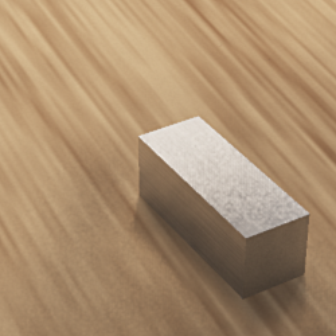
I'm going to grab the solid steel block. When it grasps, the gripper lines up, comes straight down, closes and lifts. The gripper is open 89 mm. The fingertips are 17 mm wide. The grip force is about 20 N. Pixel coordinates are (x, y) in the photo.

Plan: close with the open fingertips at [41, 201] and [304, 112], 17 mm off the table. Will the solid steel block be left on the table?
No
